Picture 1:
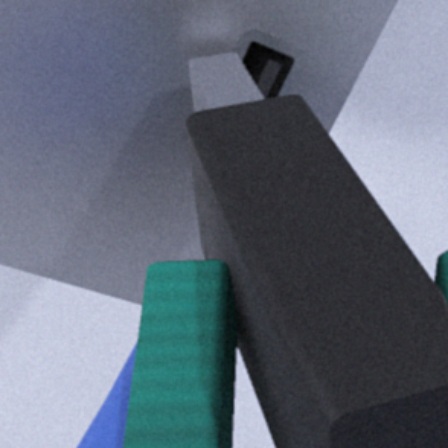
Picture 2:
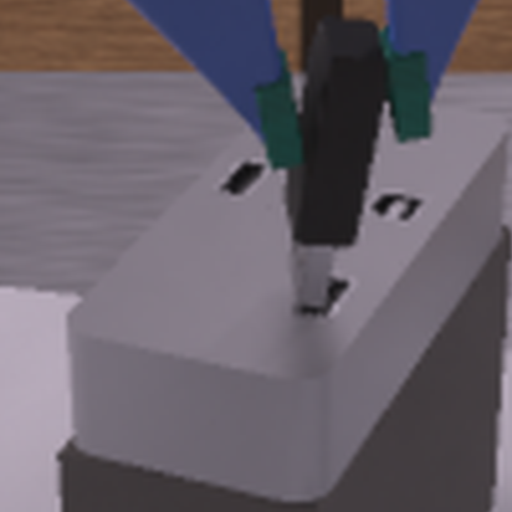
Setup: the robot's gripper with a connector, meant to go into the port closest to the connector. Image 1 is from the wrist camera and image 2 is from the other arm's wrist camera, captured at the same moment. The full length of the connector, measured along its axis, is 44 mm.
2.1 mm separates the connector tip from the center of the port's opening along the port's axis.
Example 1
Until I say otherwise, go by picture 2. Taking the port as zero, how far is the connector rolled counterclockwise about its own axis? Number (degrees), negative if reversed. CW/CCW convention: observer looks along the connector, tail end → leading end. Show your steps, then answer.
Across its leading end, its midline runs from (292, 284) to (320, 285)
Matched to the port, that would run from (293, 280) to (319, 289)
So it's rolled about 30° counterclockwise
Final answer: +30

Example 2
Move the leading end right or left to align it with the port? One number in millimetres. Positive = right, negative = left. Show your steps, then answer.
Leading end at (306, 285), port at (325, 296)
Gap along the axis ≈ 2.1 mm
Pushed straight in, it lands at (306, 296)
Its miss has a component of 19.0 px left
Scale that way ≈ 6.28 px/mm
Offset = 19.0 / 6.28 = 3.0 mm
Final answer: +3.0
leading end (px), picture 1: (218, 113)
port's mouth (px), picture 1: (247, 104)
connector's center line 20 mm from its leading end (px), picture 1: (277, 229)
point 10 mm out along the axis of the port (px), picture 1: (260, 146)
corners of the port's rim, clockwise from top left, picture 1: (251, 39), (296, 58), (244, 165), (200, 149)
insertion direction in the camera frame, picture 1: [-0.18, -0.47, 0.86]
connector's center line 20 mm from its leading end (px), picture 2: (327, 178)
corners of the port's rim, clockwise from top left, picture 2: (325, 276), (352, 281), (325, 317), (297, 311)
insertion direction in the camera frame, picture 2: [0.02, 0.84, 0.55]
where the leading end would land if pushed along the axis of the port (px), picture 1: (216, 105)

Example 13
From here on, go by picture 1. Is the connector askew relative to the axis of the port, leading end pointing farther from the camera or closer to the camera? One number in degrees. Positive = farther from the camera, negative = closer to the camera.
-7
